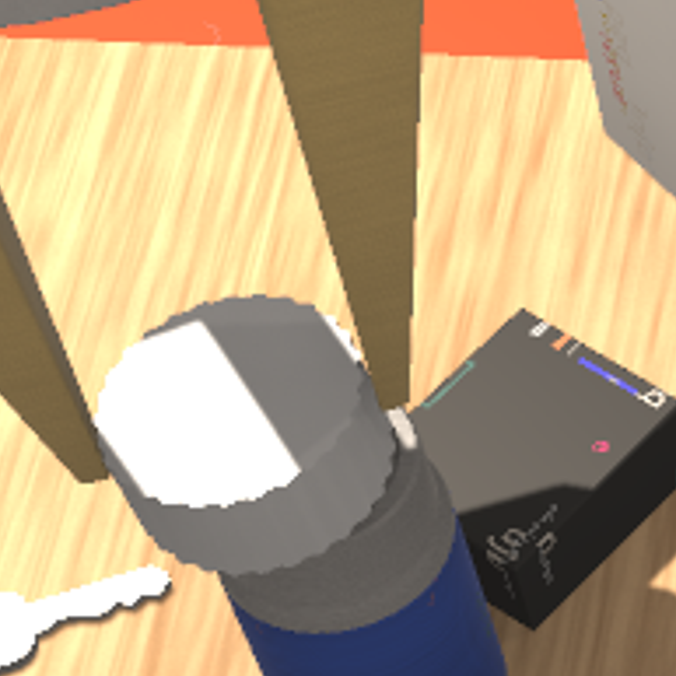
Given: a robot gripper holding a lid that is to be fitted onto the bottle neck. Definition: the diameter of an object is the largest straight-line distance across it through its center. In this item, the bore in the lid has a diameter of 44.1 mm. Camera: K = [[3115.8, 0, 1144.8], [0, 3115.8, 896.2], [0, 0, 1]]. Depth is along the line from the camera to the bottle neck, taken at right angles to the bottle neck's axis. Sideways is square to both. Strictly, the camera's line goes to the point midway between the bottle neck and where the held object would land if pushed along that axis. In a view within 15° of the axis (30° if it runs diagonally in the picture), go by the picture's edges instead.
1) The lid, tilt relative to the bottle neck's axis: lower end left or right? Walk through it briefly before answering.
Lower end at (264, 467)
20 mm back along its center line: (229, 400)
If it were straight, that would be at (236, 399)
The difference has a component of 7.4 px left
At about 5.6 px/mm, that's 7.4 / 5.6 = 1.3 mm
Its upper end leans asin(1.3 / 20) = 4° that way, so its lower end points right
=> Right

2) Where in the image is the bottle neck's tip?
(306, 461)

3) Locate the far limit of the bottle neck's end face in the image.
(275, 384)

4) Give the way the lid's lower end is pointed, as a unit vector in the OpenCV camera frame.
[0.08, 0.50, 0.86]

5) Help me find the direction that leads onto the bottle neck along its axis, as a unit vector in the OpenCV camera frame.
[0.01, 0.51, 0.86]

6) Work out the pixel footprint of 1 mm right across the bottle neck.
5.4

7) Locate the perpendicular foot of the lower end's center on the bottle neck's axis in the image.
(303, 455)

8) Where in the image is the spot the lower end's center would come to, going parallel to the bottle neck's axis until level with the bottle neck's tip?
(267, 474)
